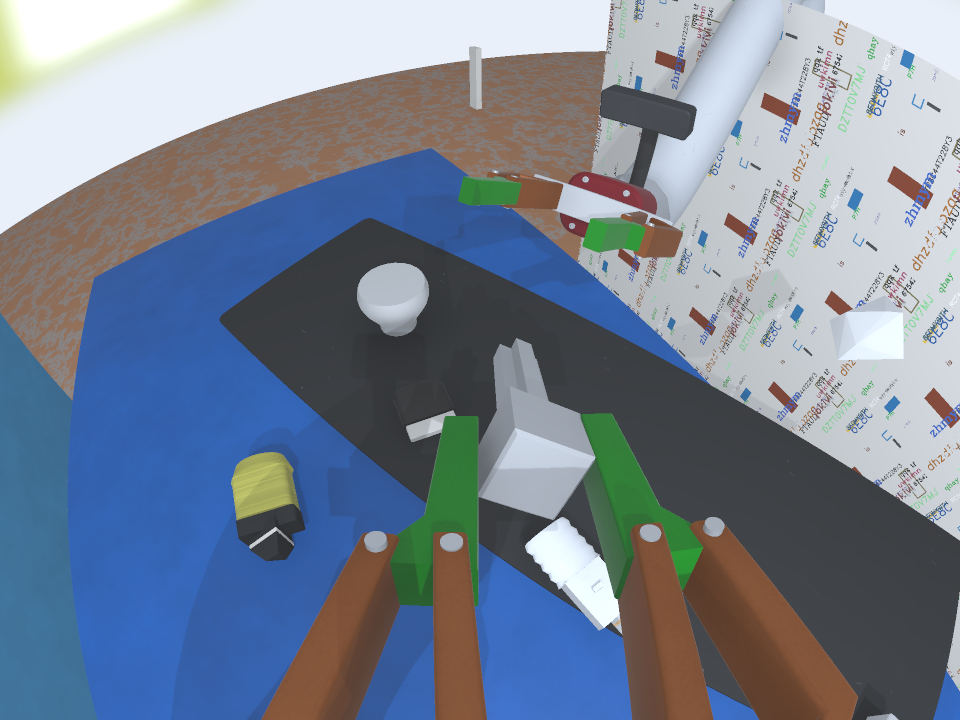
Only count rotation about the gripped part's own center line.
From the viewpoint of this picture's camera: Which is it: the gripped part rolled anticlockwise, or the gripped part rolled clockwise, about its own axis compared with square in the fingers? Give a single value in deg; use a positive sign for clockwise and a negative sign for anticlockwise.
24
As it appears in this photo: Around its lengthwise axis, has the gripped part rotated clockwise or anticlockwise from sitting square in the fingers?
Clockwise
